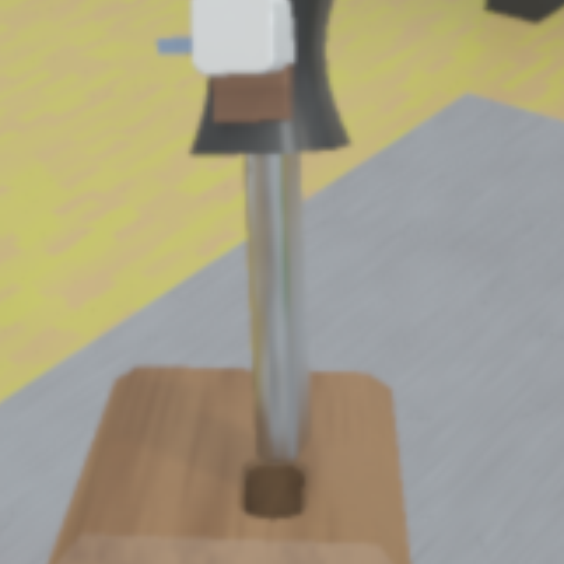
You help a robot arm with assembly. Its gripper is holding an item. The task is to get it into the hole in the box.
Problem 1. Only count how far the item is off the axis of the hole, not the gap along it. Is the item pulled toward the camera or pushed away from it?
pushed
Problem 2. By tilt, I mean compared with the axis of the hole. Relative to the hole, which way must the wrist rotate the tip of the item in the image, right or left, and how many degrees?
Left, 4 degrees
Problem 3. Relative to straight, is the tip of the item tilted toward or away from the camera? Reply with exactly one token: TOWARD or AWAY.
TOWARD
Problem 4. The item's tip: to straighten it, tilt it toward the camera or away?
Away, by 10°.
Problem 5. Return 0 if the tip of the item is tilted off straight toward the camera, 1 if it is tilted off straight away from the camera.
0
